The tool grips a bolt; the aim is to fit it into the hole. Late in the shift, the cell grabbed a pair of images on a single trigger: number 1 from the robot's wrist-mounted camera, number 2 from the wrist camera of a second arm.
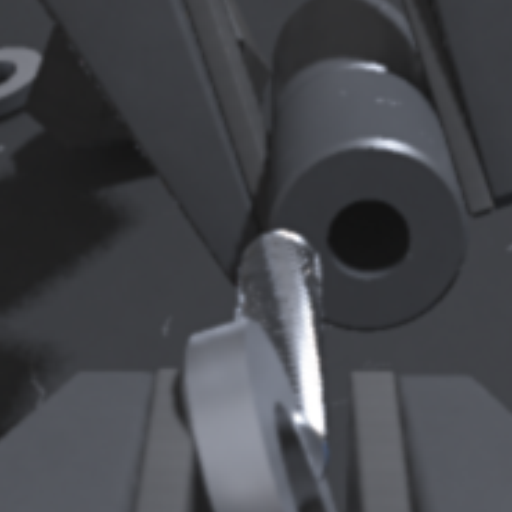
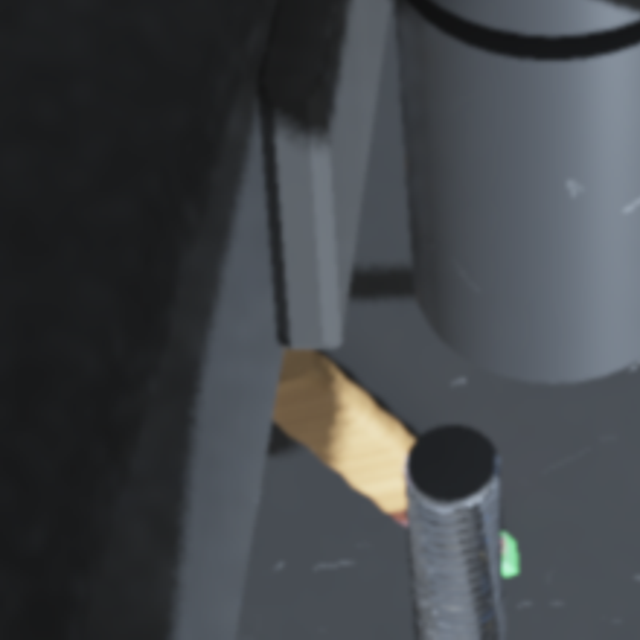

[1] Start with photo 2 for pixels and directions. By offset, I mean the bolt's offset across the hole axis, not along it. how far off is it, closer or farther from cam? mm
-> closer, 3.2 mm
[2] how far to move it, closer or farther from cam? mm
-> farther, 3.2 mm
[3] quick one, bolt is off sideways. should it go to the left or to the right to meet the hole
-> to the right
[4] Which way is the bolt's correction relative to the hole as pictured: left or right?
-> Right
